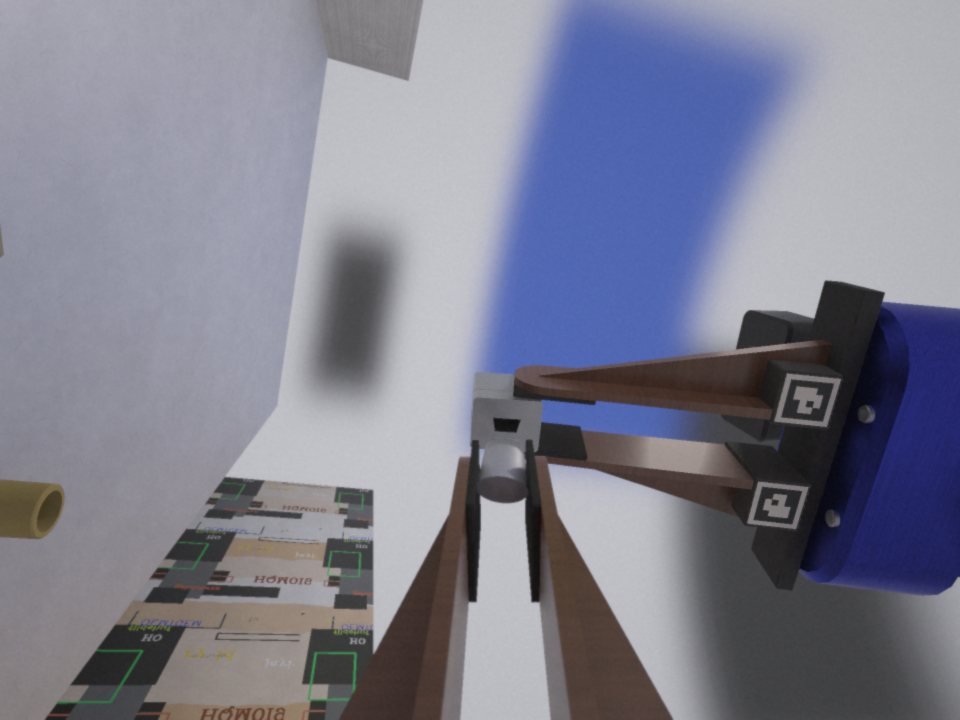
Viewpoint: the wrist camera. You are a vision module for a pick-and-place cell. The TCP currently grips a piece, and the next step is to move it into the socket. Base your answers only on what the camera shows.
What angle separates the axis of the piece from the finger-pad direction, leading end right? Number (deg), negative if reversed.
+1

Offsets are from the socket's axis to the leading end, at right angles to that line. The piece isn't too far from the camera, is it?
Yes, it is.

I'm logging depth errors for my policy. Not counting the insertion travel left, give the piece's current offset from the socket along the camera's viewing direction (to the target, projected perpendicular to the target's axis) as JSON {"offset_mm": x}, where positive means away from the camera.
{"offset_mm": 1.8}

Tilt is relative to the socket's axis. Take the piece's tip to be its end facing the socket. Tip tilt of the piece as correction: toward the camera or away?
As correction, the tip should be tilted 16° toward the camera.

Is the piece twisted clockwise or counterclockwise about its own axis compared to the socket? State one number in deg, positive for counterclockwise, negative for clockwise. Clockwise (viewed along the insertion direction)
-1

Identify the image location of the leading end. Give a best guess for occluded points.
[504, 443]

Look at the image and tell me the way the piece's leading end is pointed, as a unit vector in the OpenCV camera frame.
[0.05, -0.03, 1.00]

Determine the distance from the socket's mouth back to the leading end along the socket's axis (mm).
8.7

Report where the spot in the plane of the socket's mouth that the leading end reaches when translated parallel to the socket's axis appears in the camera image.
[503, 430]

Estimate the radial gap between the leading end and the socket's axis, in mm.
2.1
